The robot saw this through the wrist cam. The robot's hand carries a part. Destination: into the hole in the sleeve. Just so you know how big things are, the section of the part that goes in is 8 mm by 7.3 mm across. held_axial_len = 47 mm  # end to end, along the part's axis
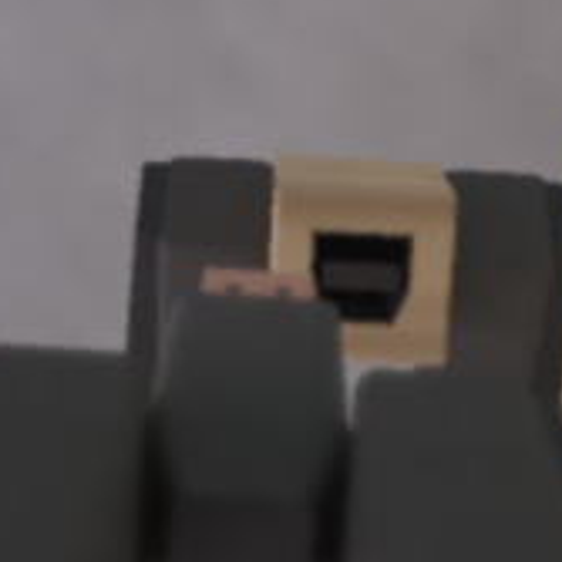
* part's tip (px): (256, 317)
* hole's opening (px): (360, 278)
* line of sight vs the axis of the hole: 11°
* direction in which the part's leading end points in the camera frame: [0.00, -0.26, 0.97]
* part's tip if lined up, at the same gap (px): (370, 326)
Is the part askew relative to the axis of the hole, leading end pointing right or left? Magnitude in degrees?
0°
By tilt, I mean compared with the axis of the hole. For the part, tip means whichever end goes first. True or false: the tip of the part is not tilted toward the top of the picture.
False
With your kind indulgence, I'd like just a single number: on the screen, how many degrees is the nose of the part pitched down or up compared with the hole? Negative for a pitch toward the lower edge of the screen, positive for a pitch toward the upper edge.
+4°
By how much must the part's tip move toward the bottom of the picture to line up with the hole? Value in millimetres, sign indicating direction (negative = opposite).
0.7
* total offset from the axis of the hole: 8.5 mm
